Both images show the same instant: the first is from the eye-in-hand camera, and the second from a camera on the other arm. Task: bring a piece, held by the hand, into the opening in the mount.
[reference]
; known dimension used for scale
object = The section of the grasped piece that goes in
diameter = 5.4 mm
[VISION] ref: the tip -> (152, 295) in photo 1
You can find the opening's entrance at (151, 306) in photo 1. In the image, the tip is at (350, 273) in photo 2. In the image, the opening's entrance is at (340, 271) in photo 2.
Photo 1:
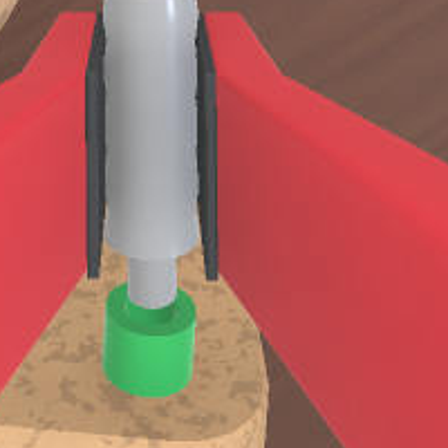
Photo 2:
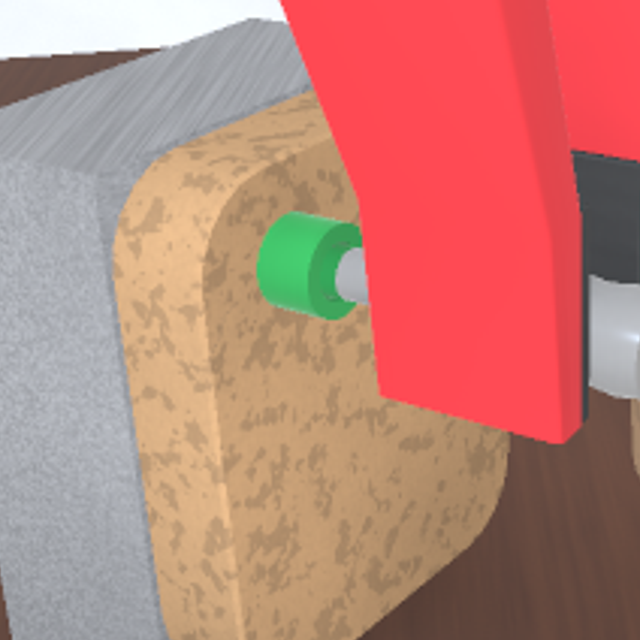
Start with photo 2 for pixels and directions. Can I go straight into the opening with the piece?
No. Tilt the piece's back end 5.0° closer to the camera, pivoting on its tip. Then push it straight in.
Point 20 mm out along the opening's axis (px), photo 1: (163, 128)
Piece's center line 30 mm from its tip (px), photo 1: (150, 21)
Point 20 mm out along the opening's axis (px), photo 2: (505, 310)
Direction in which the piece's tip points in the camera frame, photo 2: [-0.86, -0.18, 0.47]
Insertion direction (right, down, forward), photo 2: [-0.82, -0.16, 0.54]
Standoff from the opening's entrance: 1 mm
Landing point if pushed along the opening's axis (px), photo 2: (339, 270)
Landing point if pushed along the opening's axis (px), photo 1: (151, 307)
